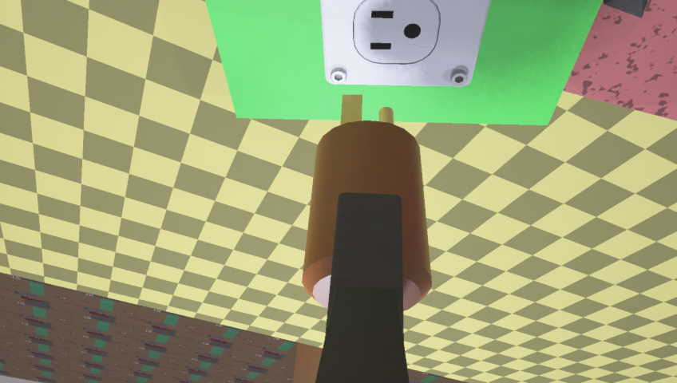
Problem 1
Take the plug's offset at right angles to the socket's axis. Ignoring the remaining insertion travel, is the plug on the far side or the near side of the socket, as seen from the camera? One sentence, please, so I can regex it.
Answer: It is on the far side.

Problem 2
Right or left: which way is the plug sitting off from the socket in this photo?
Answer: left

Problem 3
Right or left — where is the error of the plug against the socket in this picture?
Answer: Left
